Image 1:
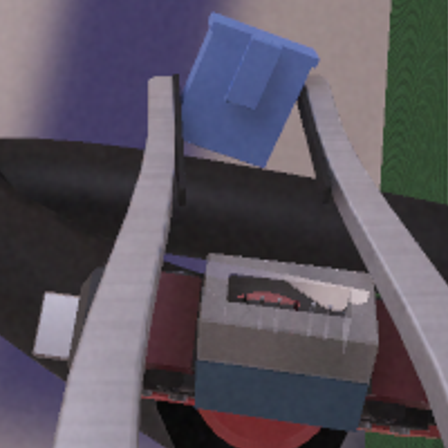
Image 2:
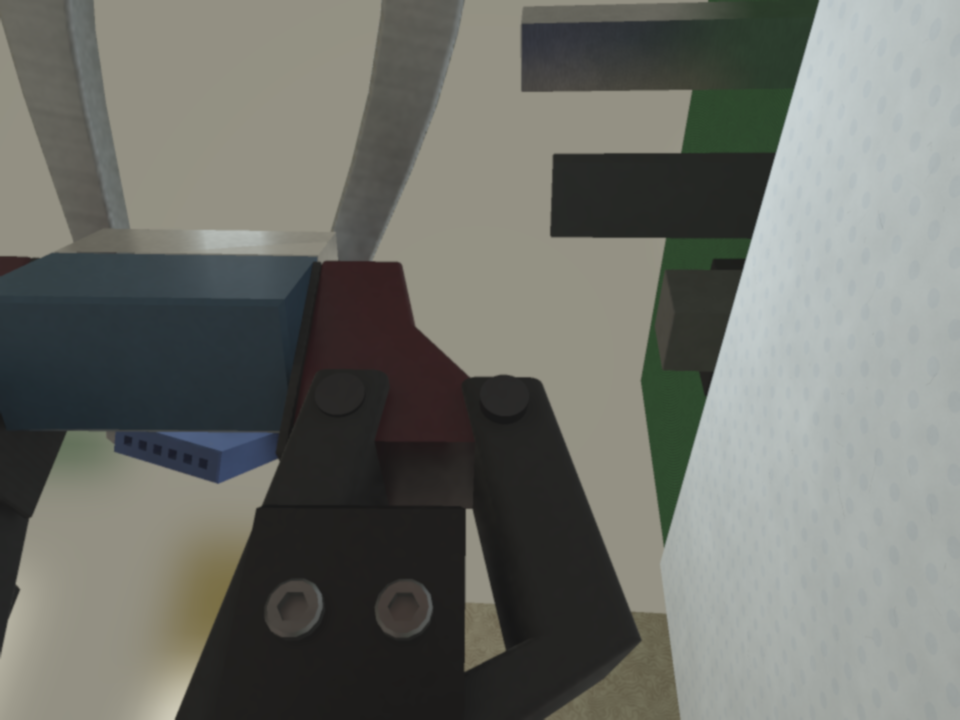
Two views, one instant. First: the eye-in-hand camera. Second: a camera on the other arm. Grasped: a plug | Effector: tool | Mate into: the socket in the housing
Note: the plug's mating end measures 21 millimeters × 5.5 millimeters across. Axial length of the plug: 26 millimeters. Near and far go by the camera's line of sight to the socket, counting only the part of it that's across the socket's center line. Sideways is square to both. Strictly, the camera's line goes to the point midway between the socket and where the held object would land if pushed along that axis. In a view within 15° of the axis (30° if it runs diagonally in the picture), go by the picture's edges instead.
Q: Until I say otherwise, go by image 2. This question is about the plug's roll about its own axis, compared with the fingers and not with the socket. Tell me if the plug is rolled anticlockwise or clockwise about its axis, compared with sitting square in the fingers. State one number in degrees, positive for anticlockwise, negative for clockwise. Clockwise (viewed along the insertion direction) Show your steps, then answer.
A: Across its leading end, its midline runs from (163, 468) to (166, 435)
Square in the fingers, that would run from (162, 467) to (166, 436)
So it's rolled about 1° clockwise
=> -1
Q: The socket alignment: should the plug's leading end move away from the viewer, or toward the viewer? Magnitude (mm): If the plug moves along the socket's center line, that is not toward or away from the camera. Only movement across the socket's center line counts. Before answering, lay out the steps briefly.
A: Image 2: leading end at (164, 452), socket at (229, 283)
Image 1: leading end at (215, 147), socket at (288, 294)
Let g be the gap along the axis, d the offset away from image 2's camera, and s the offset to the right in image 2
s ≈ 8.8 mm
In image 2 it looks -26.8 mm out along the axis: 0.45 g - 0.89 d + 0.09 s = -26.8
In image 1 it looks 25.8 mm out along the axis: 0.62 g + 0.52 d + 0.58 s = 25.8
Solving: g = 5.2 mm, d = 33.6 mm
=> toward, 33.6 mm
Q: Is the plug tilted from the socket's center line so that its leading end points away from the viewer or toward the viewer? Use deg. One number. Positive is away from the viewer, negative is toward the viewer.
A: -1
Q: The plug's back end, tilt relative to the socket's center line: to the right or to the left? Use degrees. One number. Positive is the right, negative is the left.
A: 26
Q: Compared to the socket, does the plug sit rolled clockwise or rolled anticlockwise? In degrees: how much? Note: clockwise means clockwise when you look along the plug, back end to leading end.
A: anticlockwise, 7°
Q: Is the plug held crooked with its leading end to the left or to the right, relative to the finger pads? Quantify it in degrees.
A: left, 21°
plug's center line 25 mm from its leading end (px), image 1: (263, 40)
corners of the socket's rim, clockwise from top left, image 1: (229, 272), (350, 288), (351, 318), (226, 301)
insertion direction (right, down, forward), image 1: [-0.01, 0.84, 0.55]
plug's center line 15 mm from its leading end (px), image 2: (225, 432)
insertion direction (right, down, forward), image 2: [0.01, 0.42, -0.91]
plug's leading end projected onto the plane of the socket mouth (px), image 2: (151, 469)
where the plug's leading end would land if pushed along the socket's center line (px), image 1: (214, 164)
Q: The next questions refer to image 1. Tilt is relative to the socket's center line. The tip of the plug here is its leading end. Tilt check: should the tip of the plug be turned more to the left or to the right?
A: right
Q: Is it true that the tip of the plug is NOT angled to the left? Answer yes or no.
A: no
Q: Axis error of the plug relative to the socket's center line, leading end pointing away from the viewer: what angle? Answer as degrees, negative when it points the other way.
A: -19
